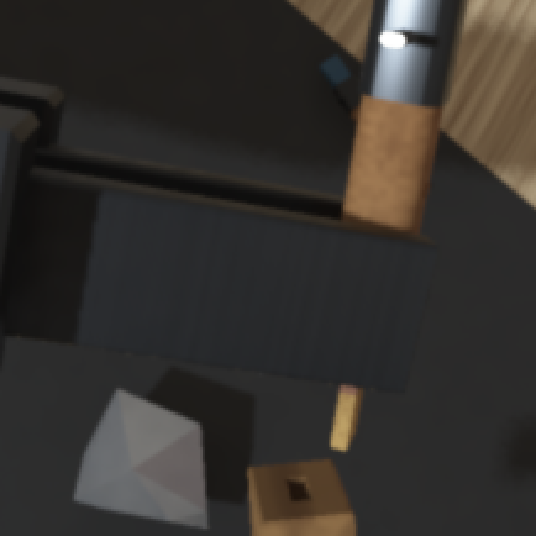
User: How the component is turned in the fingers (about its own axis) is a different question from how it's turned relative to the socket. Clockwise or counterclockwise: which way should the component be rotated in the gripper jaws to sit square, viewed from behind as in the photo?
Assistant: Counterclockwise
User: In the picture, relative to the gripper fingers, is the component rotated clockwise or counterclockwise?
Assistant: It's rotated clockwise.
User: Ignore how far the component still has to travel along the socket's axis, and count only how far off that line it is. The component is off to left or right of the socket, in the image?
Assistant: Right
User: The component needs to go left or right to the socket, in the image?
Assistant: Left
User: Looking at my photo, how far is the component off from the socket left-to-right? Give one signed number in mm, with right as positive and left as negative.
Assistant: +6 mm
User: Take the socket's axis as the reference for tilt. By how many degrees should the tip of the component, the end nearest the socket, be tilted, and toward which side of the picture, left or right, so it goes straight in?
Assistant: 10.6° to the right
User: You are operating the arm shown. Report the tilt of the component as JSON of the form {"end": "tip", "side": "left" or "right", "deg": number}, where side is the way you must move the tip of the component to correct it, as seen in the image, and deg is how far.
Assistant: {"end": "tip", "side": "right", "deg": 10.6}
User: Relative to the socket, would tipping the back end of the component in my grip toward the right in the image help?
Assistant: No
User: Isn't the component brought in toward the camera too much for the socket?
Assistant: No
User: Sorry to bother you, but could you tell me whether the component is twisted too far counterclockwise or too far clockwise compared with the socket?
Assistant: Clockwise
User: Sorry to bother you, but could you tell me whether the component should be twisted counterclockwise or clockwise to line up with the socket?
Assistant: Counterclockwise
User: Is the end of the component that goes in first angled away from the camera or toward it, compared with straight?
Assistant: away
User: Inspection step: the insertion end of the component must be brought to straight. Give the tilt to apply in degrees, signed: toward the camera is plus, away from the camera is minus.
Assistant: 1.9°
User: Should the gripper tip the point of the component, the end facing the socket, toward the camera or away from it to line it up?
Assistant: Toward the camera
